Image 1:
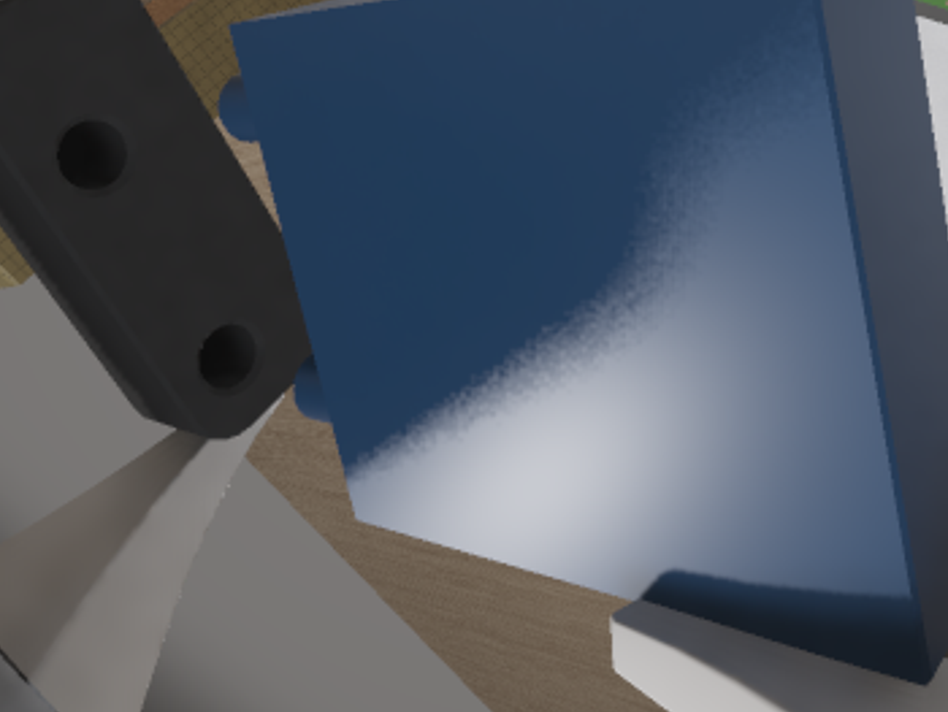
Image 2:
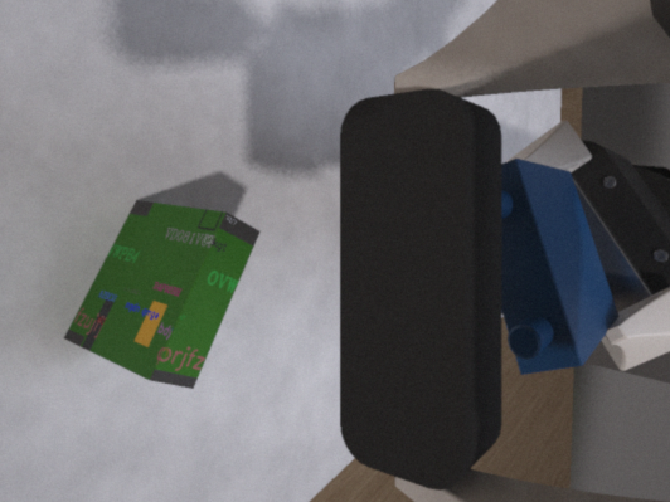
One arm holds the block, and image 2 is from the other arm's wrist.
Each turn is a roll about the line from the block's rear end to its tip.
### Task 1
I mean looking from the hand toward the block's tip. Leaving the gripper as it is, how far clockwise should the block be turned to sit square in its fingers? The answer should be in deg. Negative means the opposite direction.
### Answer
15

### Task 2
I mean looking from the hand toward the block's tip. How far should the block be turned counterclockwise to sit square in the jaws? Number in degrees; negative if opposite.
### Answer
-15

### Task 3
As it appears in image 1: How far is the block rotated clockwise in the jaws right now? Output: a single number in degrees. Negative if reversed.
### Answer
-15
